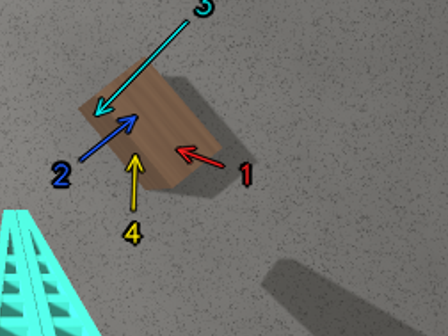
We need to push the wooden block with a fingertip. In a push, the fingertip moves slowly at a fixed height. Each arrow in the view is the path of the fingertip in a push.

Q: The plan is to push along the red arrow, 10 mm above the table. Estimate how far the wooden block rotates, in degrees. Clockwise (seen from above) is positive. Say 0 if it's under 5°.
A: 0
